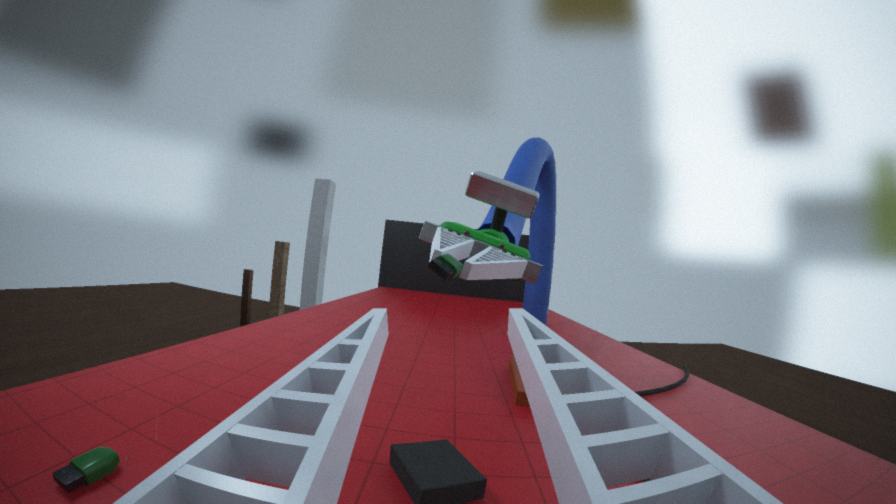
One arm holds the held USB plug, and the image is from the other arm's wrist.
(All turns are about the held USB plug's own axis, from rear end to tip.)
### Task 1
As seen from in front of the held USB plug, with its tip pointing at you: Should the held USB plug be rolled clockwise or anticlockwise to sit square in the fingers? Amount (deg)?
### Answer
Anticlockwise, 16.3°
